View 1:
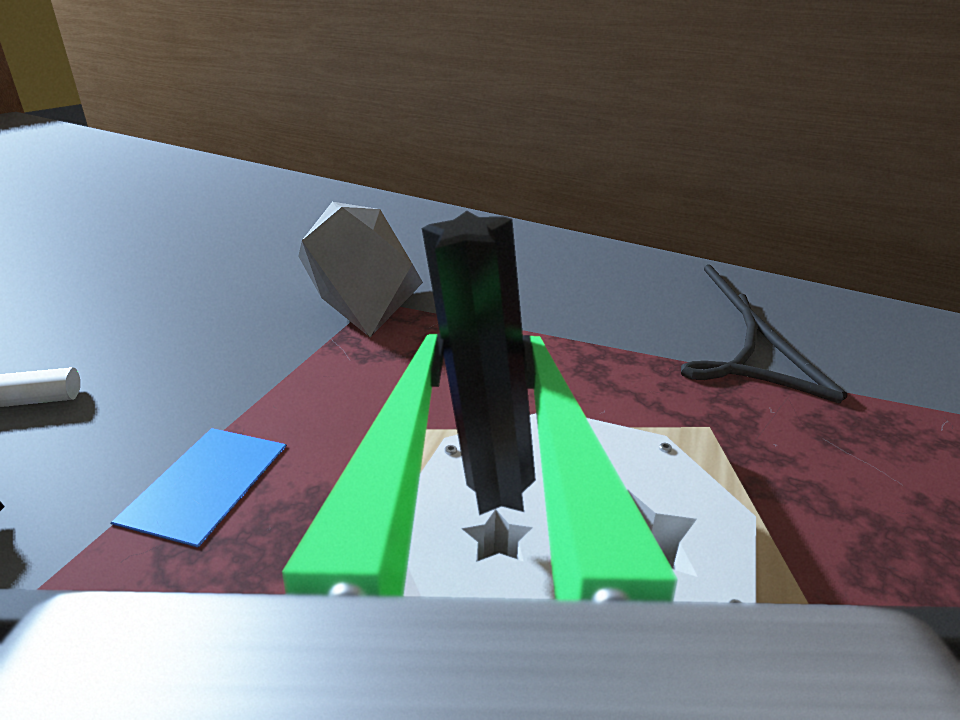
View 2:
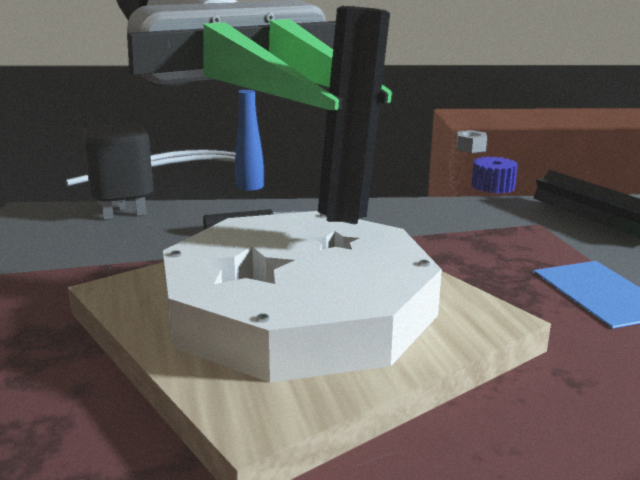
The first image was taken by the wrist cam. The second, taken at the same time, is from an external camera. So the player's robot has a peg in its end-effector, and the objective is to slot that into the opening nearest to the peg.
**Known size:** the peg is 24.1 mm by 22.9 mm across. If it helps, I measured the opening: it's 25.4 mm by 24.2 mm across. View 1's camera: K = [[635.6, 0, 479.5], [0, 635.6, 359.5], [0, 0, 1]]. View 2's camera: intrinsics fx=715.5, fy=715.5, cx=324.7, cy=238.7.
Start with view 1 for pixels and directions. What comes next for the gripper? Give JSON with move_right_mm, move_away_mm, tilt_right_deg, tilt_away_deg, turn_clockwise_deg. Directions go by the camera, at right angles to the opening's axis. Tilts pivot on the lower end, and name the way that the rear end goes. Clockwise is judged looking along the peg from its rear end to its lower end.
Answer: {"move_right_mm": -0.6, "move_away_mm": -6.3, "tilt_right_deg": 7, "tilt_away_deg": 3, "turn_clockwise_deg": -3}
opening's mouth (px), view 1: [497, 536]
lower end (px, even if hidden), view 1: [501, 493]
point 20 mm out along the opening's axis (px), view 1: [499, 493]
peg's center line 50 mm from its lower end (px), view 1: [485, 374]
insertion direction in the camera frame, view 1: [-0.02, 0.85, 0.52]
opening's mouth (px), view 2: [335, 241]
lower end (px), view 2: [341, 218]
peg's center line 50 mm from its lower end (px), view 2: [352, 114]
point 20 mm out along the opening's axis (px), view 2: [336, 203]
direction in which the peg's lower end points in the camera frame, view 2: [-0.09, 0.95, 0.29]
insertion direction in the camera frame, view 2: [-0.01, 0.92, 0.39]
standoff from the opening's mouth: 14 mm
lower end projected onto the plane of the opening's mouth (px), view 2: [341, 245]
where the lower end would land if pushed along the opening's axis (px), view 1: [500, 523]
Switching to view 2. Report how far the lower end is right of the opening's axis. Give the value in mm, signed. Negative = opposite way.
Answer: 3
